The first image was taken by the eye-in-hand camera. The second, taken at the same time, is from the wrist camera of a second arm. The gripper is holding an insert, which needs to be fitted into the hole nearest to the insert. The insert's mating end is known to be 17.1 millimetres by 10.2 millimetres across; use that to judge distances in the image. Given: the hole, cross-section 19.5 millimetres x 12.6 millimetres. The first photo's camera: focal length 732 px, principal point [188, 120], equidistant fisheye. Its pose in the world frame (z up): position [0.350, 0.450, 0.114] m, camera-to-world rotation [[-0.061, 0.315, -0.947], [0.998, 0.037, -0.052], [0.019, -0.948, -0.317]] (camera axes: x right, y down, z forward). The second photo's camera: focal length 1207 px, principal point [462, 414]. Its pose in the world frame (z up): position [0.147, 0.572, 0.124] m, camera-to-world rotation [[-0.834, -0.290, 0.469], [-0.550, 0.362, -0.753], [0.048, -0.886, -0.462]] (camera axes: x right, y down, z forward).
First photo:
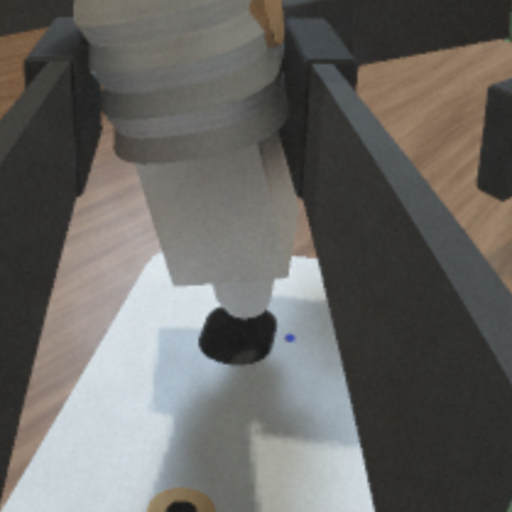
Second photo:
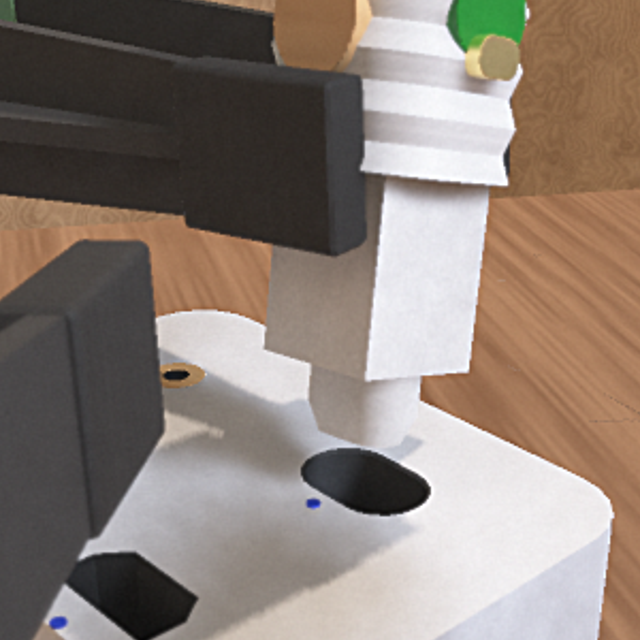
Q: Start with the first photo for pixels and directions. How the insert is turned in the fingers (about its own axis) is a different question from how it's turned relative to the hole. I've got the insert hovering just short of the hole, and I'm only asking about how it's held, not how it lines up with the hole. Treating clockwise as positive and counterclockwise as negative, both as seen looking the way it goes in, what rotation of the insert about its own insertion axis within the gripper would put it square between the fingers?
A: -12°

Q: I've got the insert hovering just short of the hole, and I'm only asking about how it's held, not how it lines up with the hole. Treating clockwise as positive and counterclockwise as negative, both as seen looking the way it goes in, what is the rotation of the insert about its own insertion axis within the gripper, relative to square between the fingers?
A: 12°

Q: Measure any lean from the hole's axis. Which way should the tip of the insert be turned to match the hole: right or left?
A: Left

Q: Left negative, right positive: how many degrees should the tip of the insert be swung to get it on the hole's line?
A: -15°

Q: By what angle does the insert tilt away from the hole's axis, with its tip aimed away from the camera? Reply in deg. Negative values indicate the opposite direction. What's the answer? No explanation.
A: 6

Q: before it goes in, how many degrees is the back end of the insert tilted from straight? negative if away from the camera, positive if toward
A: +6°

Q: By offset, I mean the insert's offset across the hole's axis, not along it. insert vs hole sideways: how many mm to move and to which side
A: 2 mm, left
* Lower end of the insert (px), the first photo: [251, 295]
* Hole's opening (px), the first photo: [238, 332]
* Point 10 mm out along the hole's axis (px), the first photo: [241, 286]
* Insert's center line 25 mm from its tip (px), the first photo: [220, 175]
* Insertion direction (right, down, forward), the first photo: [-0.02, 0.95, 0.32]
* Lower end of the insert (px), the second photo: [358, 435]
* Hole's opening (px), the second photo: [365, 480]
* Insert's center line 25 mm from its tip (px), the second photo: [377, 253]
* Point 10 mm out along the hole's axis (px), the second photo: [365, 417]
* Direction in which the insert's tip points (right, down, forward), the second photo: [-0.12, 0.97, 0.21]
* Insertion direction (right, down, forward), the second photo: [-0.05, 0.89, 0.46]
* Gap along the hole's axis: 0.8 cm
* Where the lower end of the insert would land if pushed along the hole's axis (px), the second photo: [358, 486]
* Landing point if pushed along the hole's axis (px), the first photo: [248, 331]
